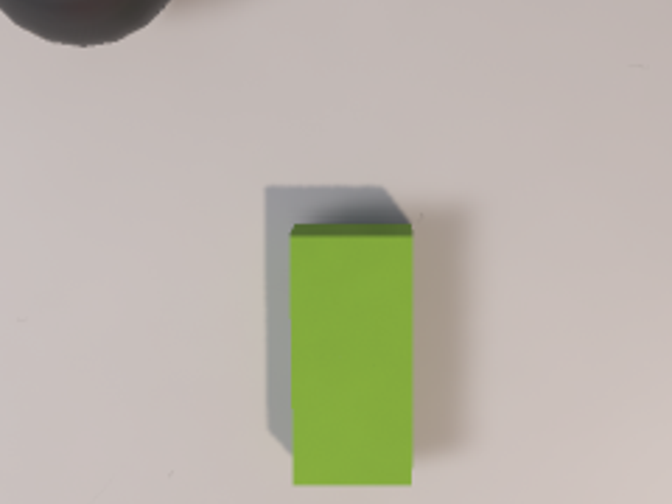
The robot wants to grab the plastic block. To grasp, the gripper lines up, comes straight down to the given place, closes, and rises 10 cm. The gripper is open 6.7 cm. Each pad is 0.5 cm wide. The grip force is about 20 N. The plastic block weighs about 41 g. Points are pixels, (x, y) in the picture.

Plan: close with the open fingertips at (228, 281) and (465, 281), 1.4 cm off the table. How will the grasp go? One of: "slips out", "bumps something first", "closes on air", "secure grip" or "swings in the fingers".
secure grip
